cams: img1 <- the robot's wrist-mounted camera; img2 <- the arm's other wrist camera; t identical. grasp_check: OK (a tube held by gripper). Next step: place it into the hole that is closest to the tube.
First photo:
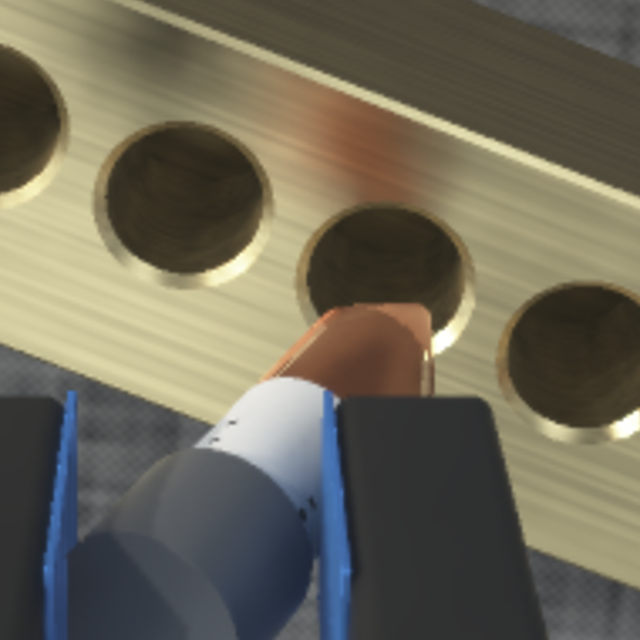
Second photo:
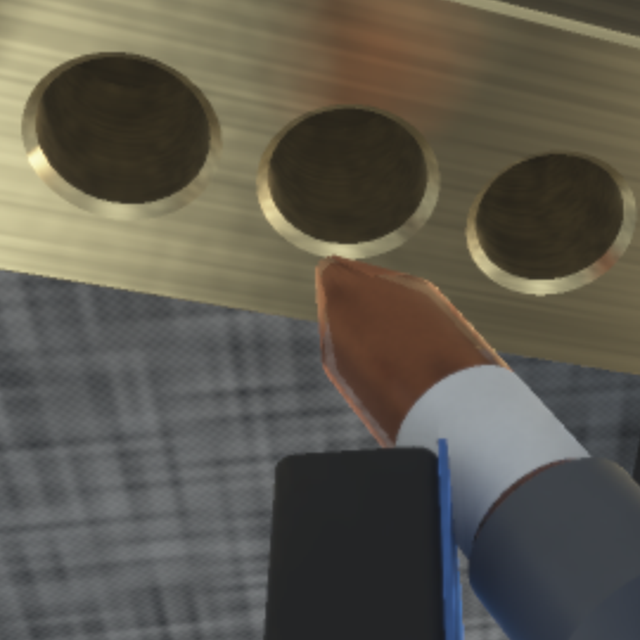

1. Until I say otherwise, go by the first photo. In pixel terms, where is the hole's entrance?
(385, 285)

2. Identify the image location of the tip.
(415, 318)

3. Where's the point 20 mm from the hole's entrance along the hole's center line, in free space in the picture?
(383, 394)

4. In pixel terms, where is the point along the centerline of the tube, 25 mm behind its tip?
(298, 453)

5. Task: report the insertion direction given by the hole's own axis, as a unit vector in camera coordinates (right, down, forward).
[0.05, -0.24, 0.97]

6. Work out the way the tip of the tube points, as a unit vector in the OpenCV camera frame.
[0.42, -0.20, 0.89]

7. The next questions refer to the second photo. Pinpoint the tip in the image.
(330, 269)

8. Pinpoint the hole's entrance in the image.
(349, 185)

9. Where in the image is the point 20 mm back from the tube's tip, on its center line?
(436, 396)

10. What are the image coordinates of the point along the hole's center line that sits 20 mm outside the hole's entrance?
(366, 317)

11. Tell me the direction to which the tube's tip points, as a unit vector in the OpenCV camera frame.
[-0.53, -0.61, 0.59]

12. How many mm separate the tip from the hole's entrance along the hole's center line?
10.1 mm

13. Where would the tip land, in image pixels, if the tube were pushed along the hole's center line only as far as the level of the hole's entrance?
(323, 205)

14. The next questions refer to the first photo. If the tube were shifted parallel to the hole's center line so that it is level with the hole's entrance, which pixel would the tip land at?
(415, 266)

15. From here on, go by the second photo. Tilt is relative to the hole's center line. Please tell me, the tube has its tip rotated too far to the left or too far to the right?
Too far to the left.

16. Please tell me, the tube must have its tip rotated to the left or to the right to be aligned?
To the right.

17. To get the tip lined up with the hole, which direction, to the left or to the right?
right

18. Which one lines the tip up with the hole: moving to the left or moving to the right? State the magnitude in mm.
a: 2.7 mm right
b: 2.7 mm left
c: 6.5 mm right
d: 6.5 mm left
a

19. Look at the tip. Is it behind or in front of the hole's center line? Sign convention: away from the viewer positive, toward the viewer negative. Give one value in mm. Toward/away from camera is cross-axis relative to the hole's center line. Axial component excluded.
2.1

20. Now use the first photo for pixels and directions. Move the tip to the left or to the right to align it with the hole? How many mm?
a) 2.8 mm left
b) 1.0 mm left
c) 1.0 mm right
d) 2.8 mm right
a

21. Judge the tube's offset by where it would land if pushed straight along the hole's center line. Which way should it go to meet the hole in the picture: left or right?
Left

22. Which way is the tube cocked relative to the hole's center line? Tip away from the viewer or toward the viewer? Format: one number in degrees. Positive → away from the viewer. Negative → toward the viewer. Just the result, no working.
1
